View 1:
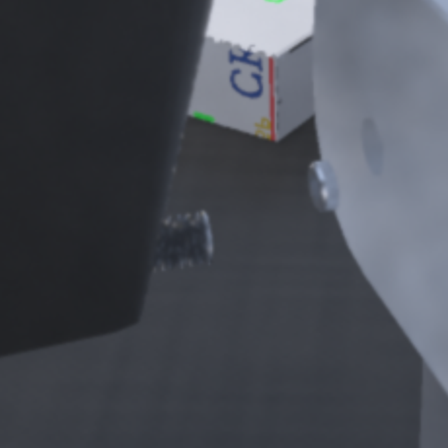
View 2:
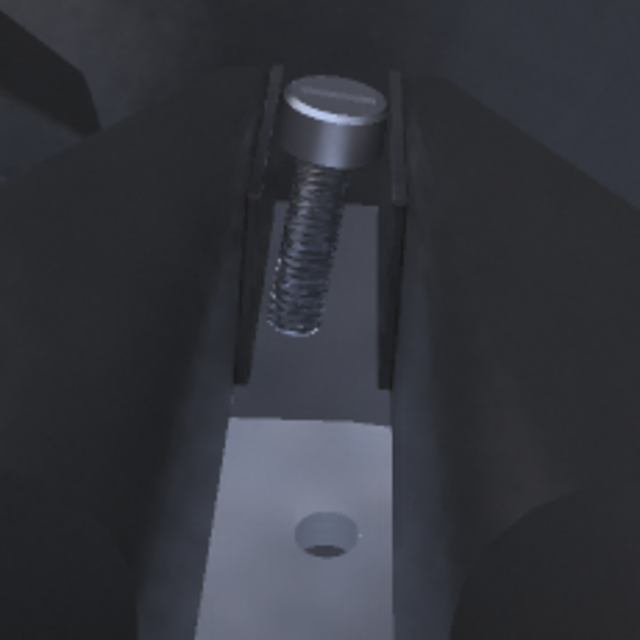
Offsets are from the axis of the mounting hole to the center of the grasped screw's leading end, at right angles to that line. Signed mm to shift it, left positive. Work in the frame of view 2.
-4.3 mm
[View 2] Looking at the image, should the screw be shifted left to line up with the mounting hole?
No
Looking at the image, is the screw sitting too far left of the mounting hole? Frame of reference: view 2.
Yes
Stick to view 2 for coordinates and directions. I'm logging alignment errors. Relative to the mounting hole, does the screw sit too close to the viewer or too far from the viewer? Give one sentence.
It sits too far from the viewer.
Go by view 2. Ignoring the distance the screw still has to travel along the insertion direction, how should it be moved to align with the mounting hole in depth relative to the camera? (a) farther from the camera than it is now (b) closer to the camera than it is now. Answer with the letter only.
b
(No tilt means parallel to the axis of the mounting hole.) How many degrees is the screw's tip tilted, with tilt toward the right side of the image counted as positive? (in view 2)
-6.7°
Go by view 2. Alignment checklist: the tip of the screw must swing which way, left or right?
right
